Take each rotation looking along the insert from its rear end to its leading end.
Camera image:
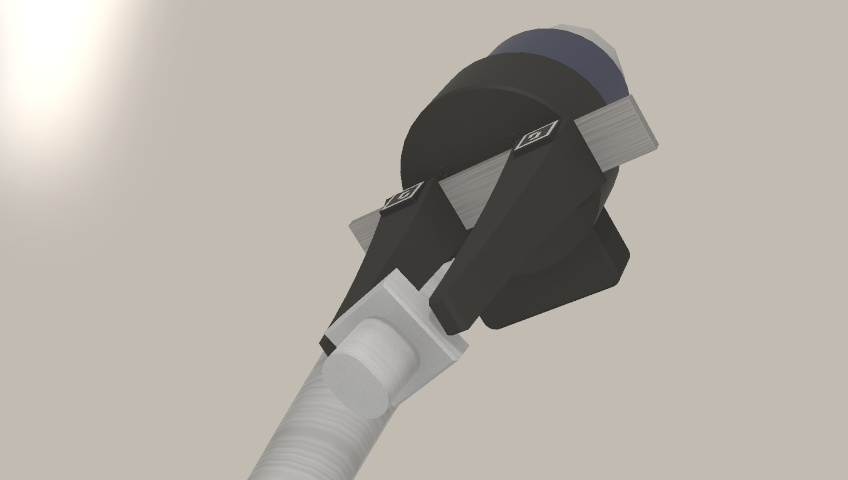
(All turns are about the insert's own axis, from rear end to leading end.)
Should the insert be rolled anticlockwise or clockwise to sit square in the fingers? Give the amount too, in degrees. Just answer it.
Anticlockwise, 16°
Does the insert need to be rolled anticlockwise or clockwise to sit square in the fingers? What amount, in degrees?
Anticlockwise, 16°
